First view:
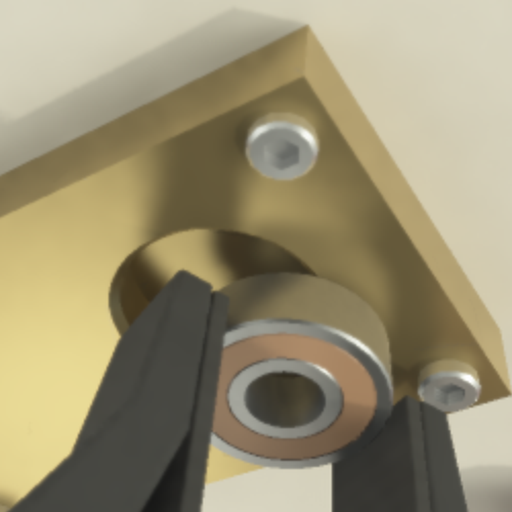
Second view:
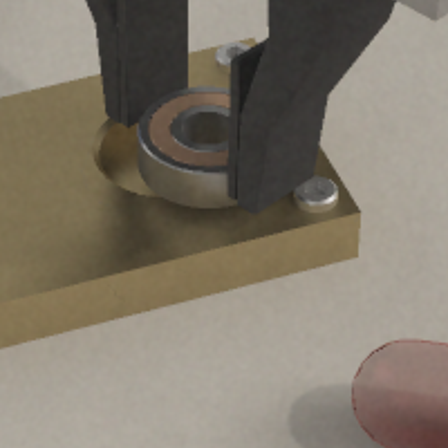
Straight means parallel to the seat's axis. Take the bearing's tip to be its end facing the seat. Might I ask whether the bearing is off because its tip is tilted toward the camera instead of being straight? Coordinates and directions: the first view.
No

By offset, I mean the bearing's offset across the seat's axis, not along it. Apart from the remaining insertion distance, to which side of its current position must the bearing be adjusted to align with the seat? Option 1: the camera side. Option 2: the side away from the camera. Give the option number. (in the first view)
1

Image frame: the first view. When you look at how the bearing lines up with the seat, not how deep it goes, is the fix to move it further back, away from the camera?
No

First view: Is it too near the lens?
No

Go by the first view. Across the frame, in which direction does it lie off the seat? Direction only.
right
